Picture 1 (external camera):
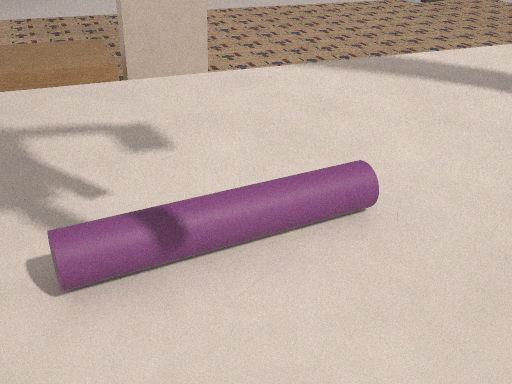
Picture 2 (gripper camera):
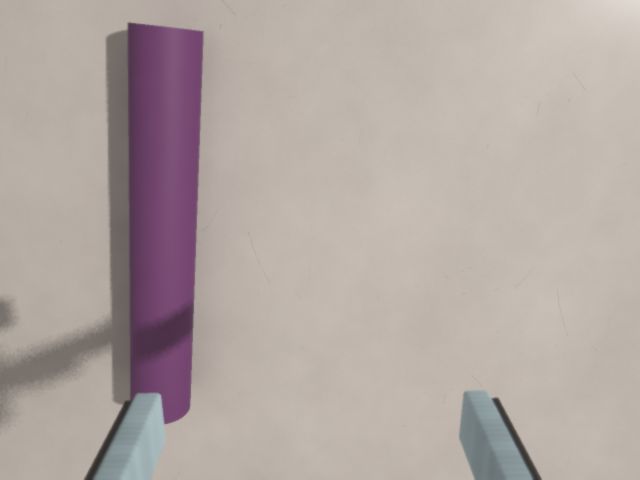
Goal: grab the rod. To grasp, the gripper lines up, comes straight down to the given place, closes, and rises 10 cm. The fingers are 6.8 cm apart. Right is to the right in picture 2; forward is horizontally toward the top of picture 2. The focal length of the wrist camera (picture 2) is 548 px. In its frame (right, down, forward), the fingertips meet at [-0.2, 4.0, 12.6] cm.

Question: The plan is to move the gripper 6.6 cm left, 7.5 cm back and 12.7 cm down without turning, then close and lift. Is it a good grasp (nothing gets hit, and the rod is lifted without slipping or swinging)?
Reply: Yes.
